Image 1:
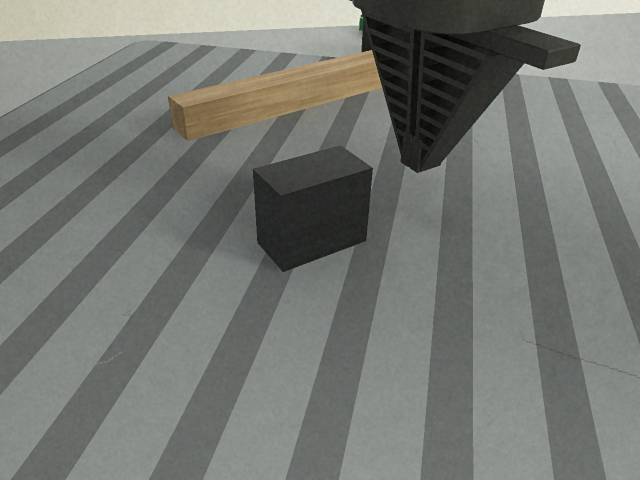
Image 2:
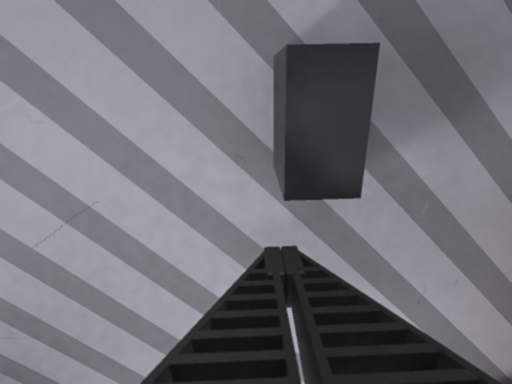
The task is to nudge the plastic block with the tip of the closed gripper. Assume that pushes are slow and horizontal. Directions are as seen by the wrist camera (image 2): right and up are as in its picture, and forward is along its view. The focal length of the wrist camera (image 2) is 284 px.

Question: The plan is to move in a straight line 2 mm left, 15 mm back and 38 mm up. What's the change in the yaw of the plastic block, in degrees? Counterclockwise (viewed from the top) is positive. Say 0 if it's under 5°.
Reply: -15

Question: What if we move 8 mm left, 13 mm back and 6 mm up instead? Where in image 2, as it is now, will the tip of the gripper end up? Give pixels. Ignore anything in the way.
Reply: (258, 255)
